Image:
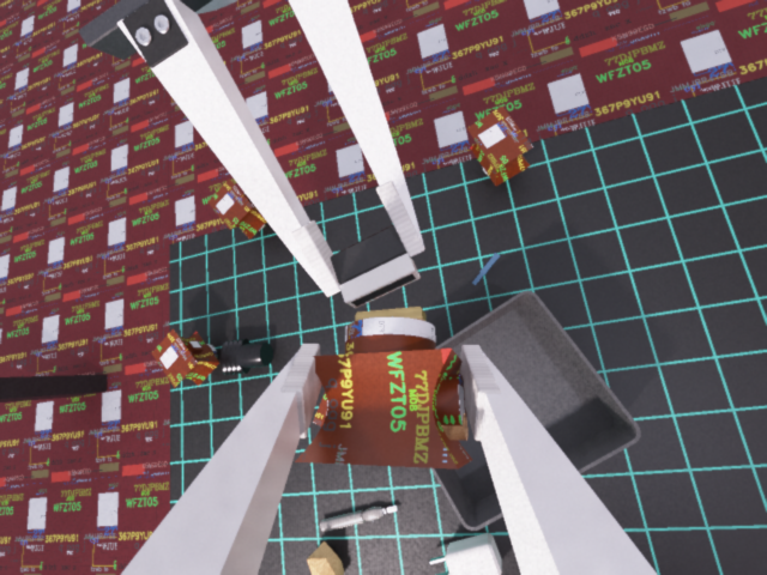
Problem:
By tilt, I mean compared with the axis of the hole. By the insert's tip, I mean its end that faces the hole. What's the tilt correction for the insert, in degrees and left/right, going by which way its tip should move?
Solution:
20.5° left
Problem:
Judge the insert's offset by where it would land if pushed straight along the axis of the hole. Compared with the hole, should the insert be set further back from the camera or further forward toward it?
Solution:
Further back
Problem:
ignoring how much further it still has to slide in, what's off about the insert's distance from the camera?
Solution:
it's too close
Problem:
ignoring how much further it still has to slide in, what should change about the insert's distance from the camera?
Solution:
make it farther
